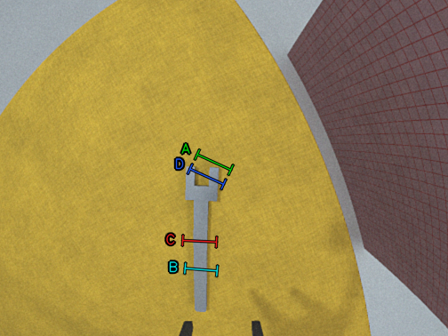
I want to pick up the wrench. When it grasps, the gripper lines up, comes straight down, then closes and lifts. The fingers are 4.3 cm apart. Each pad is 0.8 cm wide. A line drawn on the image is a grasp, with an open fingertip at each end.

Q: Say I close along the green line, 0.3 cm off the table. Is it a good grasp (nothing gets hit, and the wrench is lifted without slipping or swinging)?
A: No.
